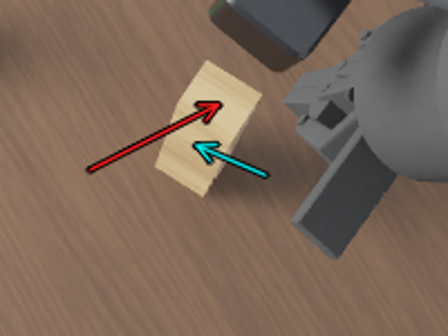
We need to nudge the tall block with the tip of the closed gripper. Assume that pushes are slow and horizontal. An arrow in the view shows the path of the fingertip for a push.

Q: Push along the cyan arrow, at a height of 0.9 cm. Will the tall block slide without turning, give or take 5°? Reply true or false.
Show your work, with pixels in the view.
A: The push goes from [265, 175] to [197, 145].
In the view, it goes mostly left.
The center of mass is at [204, 133]. Projected to the push's height, it's at [193, 157].
The push's line passes above the center of mass.
Pushing left, above the center of mass, turns it counterclockwise.
Answer: false
